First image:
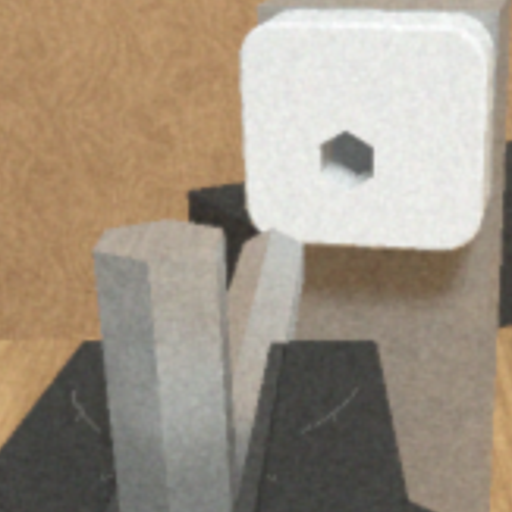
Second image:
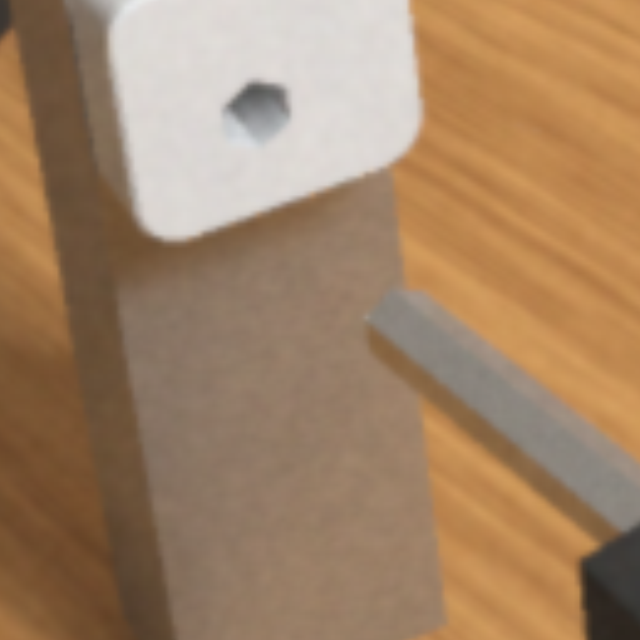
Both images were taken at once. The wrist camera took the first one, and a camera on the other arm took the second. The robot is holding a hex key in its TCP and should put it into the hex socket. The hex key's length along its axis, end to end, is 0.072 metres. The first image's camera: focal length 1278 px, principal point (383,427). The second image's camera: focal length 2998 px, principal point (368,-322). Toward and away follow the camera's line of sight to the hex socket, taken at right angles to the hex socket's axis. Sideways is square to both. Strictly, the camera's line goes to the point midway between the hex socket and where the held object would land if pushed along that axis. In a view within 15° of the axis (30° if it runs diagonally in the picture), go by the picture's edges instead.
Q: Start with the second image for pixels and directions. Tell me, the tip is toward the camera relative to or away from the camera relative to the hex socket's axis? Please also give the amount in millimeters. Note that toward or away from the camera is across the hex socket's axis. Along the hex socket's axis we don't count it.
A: away, 1.6 mm
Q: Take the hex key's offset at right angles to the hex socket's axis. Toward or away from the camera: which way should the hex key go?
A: Toward the camera
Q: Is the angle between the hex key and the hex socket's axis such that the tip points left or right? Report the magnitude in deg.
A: left, 8.5°
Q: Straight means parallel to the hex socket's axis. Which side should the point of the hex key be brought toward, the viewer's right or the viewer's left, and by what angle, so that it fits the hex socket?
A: The viewer's right, 8.5°
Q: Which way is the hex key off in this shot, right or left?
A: It's off to the left.
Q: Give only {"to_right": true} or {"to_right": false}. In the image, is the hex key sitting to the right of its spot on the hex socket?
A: {"to_right": false}
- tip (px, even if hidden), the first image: (274,258)
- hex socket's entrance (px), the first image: (346,161)
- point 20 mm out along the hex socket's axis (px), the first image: (314,202)
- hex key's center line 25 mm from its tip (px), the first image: (253,344)
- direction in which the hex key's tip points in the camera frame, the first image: [0.00, -0.44, 0.90]
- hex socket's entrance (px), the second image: (256,115)
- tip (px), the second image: (393,318)
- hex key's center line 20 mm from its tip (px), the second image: (525,427)
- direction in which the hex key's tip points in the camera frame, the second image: [-0.57, -0.30, 0.76]
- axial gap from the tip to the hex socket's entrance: 34.3 mm
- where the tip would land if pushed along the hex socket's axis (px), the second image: (246,139)
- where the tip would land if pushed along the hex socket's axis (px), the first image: (336,178)
